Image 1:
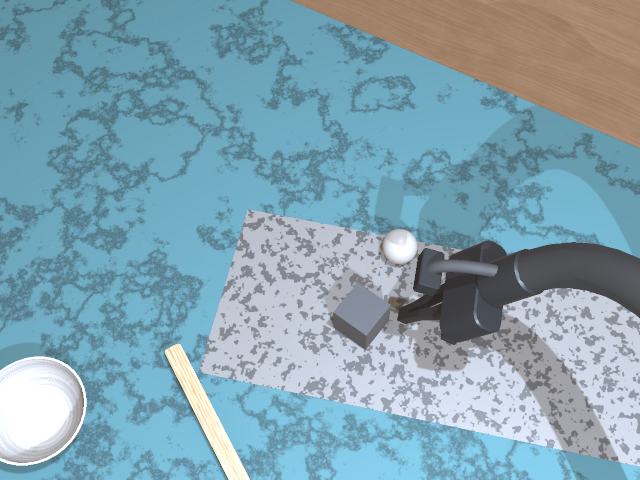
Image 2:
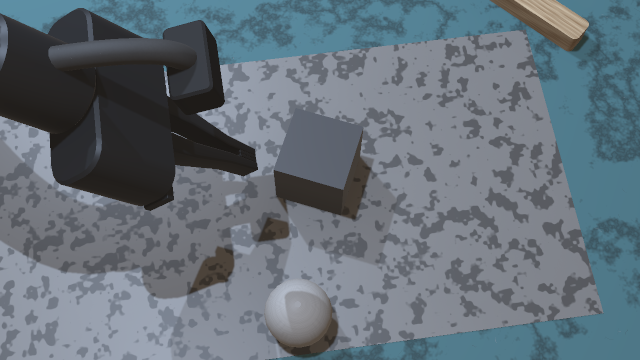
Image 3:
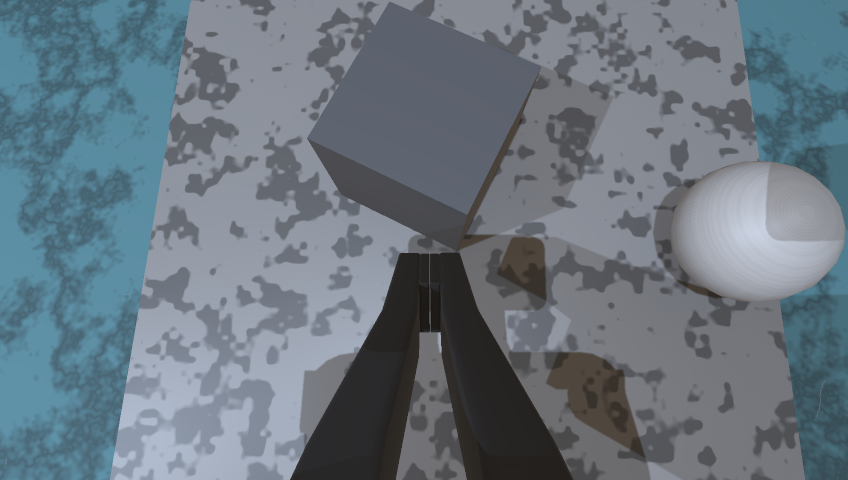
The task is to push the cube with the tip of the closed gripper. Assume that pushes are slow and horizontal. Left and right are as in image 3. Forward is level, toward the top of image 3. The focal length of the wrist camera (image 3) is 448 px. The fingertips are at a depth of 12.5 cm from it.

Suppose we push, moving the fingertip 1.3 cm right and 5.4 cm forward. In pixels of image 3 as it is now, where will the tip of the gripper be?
(471, 98)

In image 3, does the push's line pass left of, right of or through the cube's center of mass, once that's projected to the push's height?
Right of it

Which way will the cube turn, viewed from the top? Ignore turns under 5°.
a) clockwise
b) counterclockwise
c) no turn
b
